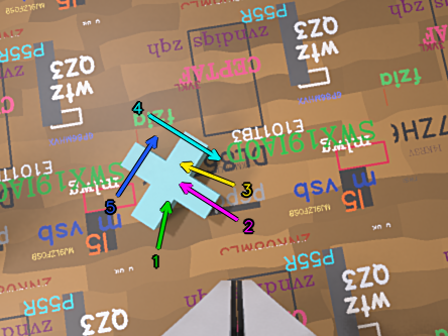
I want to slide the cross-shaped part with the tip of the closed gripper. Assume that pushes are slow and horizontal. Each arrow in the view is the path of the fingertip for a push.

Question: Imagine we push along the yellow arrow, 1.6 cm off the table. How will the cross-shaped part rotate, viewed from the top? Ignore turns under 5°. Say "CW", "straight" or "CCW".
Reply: CCW
